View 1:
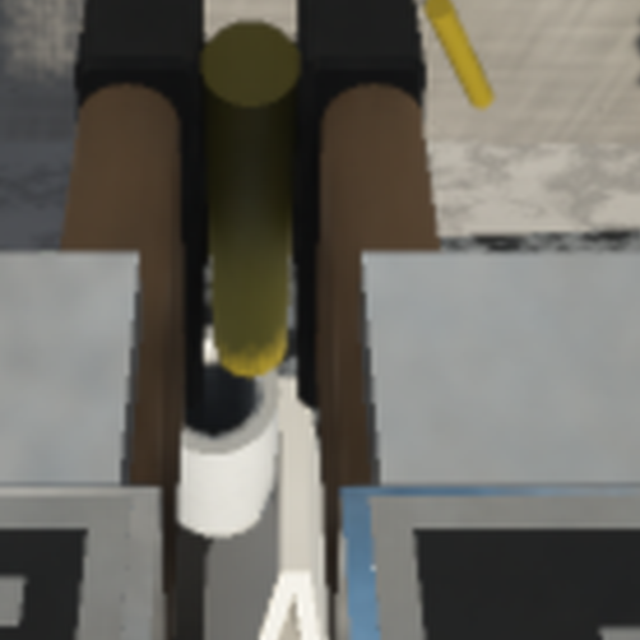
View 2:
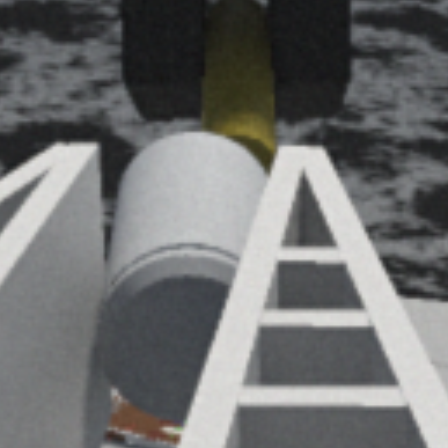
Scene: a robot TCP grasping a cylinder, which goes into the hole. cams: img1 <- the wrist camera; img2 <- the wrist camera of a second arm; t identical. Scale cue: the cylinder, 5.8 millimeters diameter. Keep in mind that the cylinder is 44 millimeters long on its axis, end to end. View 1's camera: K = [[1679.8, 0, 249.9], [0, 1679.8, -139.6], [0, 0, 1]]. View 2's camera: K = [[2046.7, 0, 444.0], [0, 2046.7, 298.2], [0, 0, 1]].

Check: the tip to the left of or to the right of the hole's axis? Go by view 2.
Right

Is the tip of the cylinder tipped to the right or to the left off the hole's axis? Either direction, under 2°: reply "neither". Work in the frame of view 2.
neither
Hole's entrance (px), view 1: (214, 389)
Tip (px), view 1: (250, 340)
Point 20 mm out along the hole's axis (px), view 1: (209, 294)
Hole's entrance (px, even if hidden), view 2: (195, 206)
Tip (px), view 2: (238, 172)
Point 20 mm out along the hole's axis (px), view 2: (200, 121)
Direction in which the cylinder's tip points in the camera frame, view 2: [0.09, 0.38, -0.92]
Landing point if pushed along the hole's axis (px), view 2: (239, 214)
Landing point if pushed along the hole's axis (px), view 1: (250, 381)
